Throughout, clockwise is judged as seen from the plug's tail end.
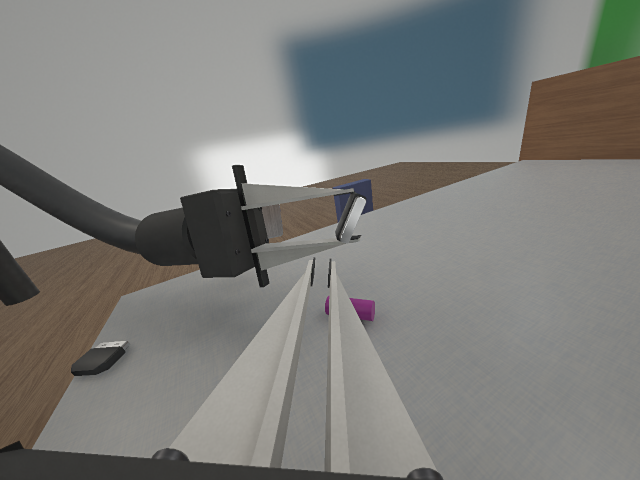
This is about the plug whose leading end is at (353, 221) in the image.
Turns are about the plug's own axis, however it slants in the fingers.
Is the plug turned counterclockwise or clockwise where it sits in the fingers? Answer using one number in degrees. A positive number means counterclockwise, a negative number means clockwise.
+31
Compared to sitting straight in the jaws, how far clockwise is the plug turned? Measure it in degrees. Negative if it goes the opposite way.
-31
